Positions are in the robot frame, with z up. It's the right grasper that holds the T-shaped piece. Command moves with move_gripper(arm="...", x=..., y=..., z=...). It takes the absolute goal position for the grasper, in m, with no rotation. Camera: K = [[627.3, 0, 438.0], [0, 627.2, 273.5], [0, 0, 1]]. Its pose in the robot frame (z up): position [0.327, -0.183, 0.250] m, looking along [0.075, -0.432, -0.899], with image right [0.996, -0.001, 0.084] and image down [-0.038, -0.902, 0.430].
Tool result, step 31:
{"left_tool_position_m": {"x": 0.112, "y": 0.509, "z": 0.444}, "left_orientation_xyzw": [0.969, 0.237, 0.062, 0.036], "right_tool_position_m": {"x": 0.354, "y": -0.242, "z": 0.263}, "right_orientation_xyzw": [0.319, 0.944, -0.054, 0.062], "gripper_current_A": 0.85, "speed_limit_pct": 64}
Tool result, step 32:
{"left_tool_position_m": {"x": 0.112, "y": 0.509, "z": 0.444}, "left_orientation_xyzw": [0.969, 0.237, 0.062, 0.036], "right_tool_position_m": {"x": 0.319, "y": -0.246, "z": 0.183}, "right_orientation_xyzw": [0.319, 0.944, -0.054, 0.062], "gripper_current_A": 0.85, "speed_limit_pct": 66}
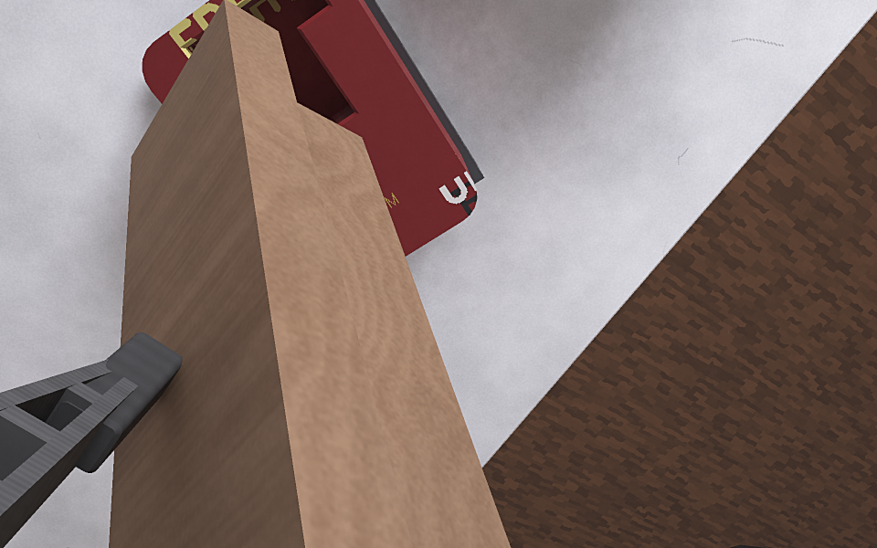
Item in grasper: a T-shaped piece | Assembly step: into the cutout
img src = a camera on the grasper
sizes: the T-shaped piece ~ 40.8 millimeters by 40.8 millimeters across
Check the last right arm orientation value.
[0.319, 0.944, -0.054, 0.062]
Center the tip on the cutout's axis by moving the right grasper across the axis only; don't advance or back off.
move_gripper(arm="right", x=0.317, y=-0.242, z=0.183)
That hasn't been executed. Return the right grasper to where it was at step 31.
move_gripper(arm="right", x=0.354, y=-0.242, z=0.263)
